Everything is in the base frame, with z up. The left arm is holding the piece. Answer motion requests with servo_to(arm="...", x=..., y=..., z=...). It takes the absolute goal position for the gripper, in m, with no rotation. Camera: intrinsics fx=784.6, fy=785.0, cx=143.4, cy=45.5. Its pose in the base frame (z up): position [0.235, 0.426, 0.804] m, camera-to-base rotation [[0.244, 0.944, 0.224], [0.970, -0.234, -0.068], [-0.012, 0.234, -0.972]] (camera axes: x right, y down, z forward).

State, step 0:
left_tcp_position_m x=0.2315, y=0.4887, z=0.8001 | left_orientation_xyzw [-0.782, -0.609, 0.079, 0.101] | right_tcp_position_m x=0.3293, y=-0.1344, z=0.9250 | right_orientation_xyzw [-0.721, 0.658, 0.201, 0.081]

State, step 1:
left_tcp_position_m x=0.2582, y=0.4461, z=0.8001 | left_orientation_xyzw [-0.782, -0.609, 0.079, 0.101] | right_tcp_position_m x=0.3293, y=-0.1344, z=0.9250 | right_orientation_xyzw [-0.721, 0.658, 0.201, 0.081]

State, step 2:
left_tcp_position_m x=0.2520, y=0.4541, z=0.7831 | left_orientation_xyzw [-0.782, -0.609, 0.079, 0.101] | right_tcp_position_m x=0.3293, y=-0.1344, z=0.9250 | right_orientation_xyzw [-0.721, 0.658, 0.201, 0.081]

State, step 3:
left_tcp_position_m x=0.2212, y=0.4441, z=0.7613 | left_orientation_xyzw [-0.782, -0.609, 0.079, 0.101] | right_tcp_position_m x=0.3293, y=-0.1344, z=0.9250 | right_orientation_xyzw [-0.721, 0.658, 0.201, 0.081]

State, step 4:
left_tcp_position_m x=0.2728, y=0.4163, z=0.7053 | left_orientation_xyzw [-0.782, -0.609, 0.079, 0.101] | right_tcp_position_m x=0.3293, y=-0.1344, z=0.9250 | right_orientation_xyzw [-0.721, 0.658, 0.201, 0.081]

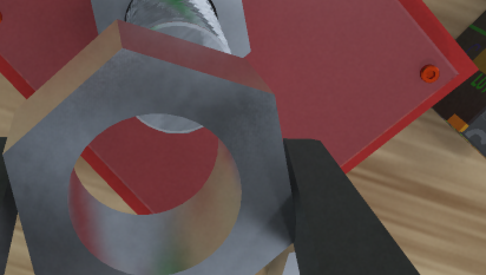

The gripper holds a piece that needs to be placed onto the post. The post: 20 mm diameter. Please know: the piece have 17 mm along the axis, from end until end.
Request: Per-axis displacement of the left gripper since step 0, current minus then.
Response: x=0.0413, y=-0.0724, z=-0.0948
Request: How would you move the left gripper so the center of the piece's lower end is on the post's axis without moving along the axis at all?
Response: servo_to(arm="left", x=0.2708, y=0.4220, z=0.7053)
